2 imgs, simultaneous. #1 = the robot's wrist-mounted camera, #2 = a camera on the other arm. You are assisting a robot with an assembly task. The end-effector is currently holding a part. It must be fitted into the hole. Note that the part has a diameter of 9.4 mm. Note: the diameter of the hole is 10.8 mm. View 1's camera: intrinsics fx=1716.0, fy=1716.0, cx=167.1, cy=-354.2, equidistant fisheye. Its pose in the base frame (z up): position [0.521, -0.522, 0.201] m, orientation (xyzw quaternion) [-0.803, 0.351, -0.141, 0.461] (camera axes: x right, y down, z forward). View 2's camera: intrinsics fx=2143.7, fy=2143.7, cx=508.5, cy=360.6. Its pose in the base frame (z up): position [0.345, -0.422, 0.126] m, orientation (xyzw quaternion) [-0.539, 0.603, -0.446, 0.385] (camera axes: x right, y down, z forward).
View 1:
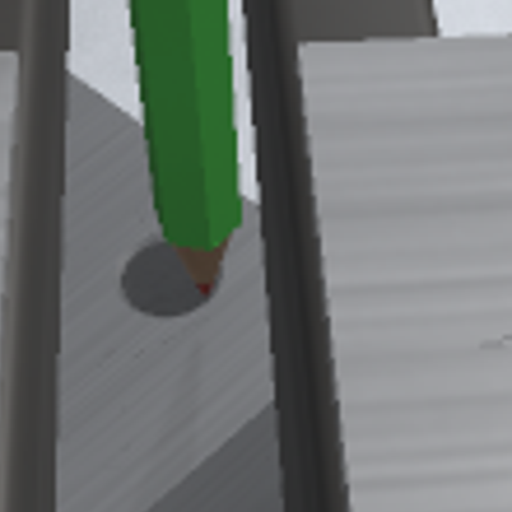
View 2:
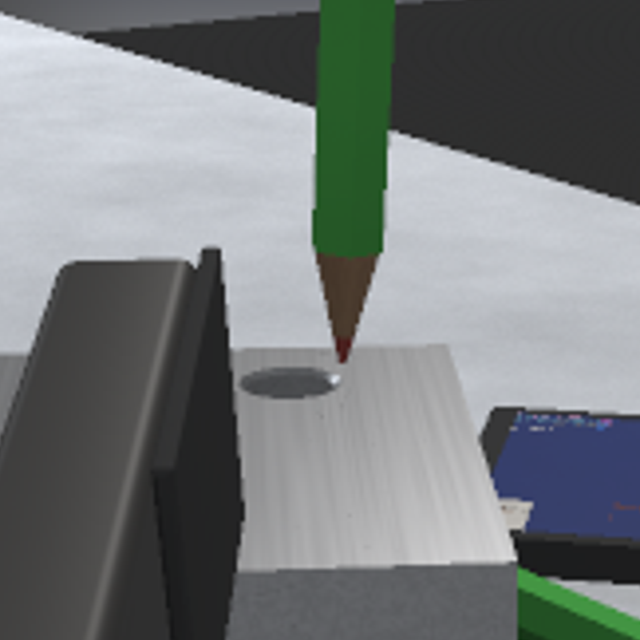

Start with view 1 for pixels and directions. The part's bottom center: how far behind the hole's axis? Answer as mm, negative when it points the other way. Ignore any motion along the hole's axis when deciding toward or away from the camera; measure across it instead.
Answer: -5

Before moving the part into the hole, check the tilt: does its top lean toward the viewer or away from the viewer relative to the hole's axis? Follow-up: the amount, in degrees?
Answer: 2° toward

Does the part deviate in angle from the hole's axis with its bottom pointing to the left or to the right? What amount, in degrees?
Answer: 1° left

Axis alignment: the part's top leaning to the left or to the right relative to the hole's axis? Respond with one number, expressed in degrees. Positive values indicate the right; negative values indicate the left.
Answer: 1

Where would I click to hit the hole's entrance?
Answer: (168, 274)

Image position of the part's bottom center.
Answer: (205, 292)

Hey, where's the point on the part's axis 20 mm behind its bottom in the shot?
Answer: (195, 184)

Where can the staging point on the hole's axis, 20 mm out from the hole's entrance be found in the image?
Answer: (149, 162)

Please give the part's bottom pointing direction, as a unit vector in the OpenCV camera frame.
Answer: [0.07, 0.82, 0.57]

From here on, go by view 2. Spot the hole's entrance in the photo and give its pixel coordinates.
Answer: (290, 382)

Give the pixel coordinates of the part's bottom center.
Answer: (342, 362)

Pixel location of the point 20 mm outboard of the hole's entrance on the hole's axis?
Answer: (287, 221)

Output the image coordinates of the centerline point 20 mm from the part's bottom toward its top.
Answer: (349, 201)

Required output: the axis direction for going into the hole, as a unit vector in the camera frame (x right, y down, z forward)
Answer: [-0.02, 0.95, 0.31]

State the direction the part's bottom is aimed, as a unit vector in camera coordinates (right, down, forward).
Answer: [-0.06, 0.95, 0.31]

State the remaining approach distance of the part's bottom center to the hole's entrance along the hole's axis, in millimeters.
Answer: 2 mm

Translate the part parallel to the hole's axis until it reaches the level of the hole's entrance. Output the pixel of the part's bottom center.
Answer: (342, 381)

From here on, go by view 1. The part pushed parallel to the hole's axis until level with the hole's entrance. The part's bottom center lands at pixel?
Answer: (207, 304)
